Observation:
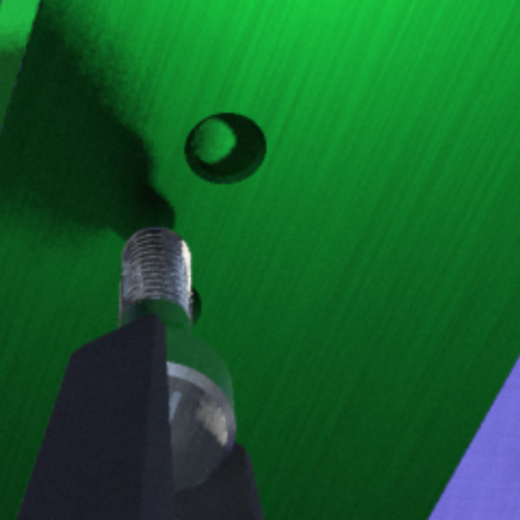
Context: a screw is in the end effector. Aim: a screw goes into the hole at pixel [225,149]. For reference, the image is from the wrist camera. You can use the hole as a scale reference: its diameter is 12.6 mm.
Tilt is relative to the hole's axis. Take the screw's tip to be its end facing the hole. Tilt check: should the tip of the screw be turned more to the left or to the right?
left
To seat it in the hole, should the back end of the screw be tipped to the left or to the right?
right
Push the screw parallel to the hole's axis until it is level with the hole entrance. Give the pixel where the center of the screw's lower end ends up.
[154, 227]
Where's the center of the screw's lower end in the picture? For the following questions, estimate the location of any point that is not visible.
[155, 253]
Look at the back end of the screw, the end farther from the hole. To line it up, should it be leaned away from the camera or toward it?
Away
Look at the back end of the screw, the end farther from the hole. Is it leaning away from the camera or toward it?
Toward it
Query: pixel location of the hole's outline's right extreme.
[260, 144]
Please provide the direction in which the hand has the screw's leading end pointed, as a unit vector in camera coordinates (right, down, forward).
[0.00, -0.36, 0.93]
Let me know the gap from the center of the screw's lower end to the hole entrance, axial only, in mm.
9 mm
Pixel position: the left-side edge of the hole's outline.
[190, 153]
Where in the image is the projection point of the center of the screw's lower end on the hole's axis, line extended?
[230, 173]
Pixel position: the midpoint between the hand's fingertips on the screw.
[162, 399]
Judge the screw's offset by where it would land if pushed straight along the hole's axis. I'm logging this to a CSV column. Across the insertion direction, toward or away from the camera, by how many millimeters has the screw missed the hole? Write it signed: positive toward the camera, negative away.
-15
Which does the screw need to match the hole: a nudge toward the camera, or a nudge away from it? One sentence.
It needs a nudge toward the camera.
